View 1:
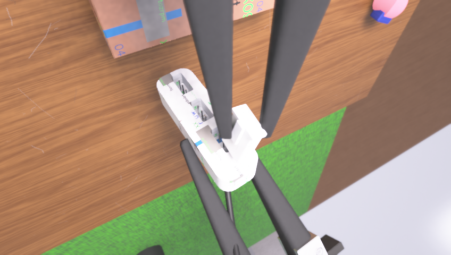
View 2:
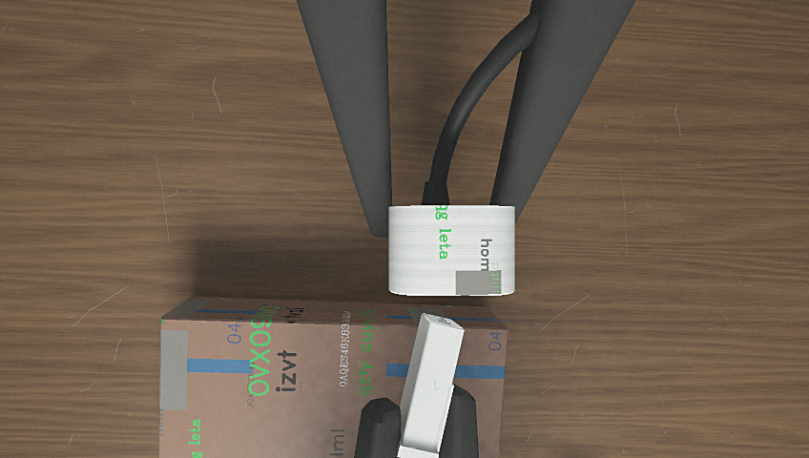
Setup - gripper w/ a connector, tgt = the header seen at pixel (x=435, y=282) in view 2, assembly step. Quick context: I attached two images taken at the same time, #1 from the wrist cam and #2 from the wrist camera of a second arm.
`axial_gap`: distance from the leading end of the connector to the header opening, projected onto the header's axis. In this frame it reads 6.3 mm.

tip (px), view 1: [234, 149]
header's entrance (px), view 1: [223, 138]
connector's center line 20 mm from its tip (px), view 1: [246, 126]
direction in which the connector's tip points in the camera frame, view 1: [-0.23, 0.56, 0.80]
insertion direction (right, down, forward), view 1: [0.01, 0.52, 0.85]
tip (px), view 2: [441, 320]
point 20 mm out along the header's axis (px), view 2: [435, 373]
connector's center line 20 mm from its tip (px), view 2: [418, 420]
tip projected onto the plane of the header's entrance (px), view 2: [441, 288]
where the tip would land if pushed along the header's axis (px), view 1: [234, 155]
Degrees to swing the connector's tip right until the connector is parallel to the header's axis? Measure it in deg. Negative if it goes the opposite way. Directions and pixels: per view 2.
-13
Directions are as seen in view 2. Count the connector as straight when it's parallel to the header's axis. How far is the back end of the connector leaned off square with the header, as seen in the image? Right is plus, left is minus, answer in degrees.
-13°
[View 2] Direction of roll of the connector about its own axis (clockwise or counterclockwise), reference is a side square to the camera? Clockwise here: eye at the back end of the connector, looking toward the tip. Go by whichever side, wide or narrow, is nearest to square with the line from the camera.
clockwise
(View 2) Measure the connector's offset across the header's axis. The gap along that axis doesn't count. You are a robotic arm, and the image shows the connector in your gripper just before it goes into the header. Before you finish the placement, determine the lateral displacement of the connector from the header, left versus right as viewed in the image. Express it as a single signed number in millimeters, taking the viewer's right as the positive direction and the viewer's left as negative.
+1.3 mm
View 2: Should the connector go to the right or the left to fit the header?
It should go to the left.
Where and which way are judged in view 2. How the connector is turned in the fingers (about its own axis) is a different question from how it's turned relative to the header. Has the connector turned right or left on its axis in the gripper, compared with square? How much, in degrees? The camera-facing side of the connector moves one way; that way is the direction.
left, 29°
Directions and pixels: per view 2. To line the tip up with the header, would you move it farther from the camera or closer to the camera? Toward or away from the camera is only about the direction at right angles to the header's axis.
farther
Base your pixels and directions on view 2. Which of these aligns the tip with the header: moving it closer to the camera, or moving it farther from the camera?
farther
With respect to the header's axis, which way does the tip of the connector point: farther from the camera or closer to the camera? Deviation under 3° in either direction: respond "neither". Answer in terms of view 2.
farther
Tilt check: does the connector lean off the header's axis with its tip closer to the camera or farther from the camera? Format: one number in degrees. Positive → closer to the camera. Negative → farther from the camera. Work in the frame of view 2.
-6
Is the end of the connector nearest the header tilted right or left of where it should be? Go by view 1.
left
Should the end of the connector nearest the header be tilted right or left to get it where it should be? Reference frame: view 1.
right
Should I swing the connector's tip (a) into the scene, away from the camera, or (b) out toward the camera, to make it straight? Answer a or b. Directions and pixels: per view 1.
a
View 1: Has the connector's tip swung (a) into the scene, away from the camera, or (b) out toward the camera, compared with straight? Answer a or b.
b
